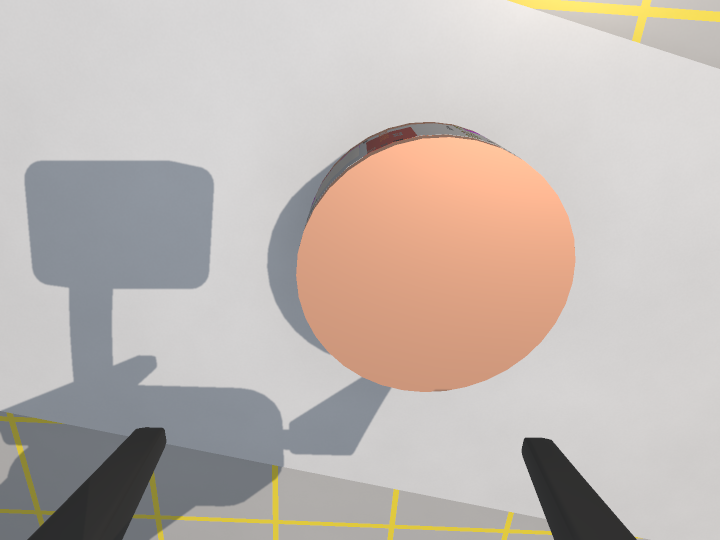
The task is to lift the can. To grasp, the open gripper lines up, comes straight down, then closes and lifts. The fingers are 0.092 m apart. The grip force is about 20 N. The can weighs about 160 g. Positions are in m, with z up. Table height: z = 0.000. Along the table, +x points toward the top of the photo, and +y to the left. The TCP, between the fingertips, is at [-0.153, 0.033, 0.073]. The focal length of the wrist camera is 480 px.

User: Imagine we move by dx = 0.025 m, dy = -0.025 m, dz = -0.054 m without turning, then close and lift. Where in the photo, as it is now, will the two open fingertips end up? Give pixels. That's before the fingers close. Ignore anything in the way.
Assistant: [286, 262] and [556, 271]

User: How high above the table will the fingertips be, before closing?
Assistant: 0.019 m

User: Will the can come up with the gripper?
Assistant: Yes.
